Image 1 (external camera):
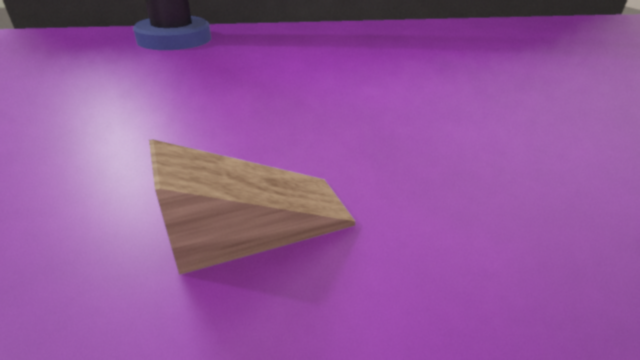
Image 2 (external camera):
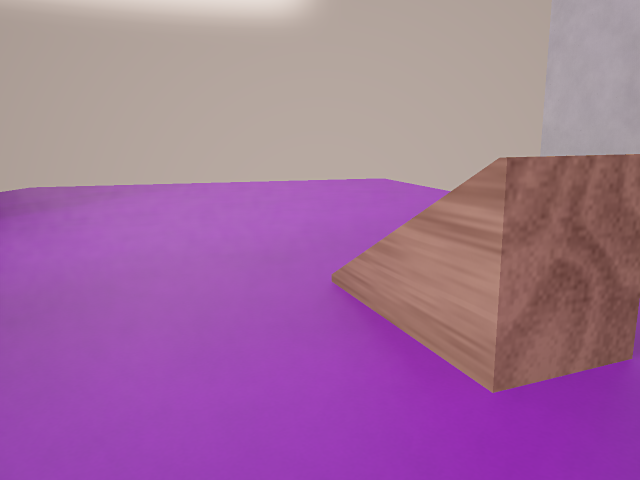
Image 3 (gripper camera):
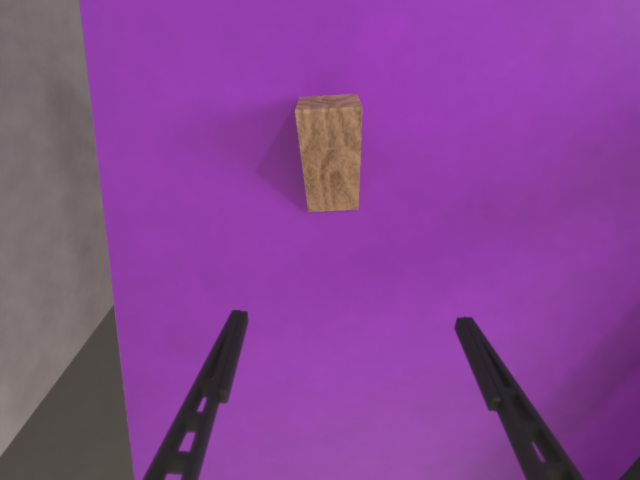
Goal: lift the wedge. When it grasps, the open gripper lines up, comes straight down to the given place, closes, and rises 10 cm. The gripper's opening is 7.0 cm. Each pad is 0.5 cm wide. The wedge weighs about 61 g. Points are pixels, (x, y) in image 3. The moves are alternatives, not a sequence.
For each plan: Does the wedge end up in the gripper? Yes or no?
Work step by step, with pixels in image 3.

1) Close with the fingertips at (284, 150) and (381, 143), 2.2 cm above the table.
Way in: clear.
The fingers overlap it by 1.3 cm from their tips.
Width at the pads: 4.1 cm
Once gripped, the pads press on it head-on.
Weight: about 61 g
Center of mass: (330, 145), 0.1 cm horizontally from the middle of where it's gripped
The pads can hold that.
Answer: Yes

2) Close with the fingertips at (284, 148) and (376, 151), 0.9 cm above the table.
Way in: clear.
The fingers overlap it by 2.4 cm from their tips.
Width at the pads: 4.2 cm
Once gripped, the pads press on it about 5° from head-on.
Weight: about 61 g
Center of mass: (330, 145), 0.6 cm horizontally from the middle of where it's gripped
The pads can hold that.
Answer: Yes

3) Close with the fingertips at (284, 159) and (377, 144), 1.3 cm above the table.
Way in: clear.
The fingers overlap it by 2.0 cm from their tips.
Width at the pads: 4.2 cm
Once gripped, the pads press on it about 5° from head-on.
Weight: about 61 g
Center of mass: (330, 145), 0.7 cm horizontally from the middle of where it's gripped
The pads can hold that.
Answer: Yes

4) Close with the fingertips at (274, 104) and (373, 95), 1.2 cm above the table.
Way in: clear.
The fingers overlap it by 3.7 cm from their tips.
Width at the pads: 4.1 cm
Once gripped, the pads press on it head-on.
Weight: about 61 g
Center of mass: (330, 145), 3.2 cm horizontally from the middle of where it's gripped
The pads can hold that.
Answer: Yes

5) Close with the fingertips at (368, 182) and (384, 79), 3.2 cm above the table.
Way in: clear.
Between the pads: nothing. They close 0.6 cm to the side of it.
Answer: No
